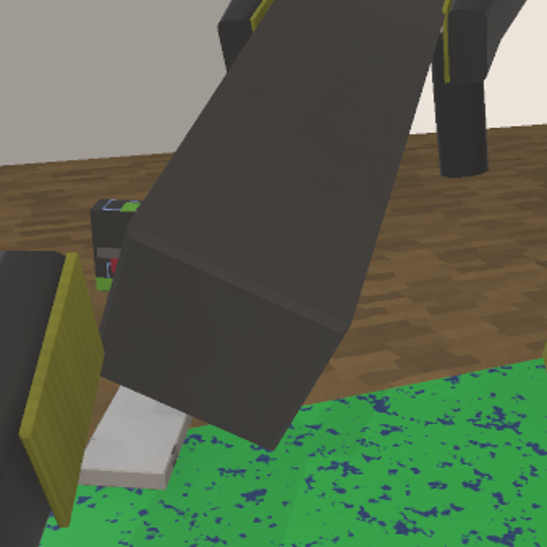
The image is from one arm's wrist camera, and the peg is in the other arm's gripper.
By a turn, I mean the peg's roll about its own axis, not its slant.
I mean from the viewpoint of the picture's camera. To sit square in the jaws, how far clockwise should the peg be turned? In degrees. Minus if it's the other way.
-29
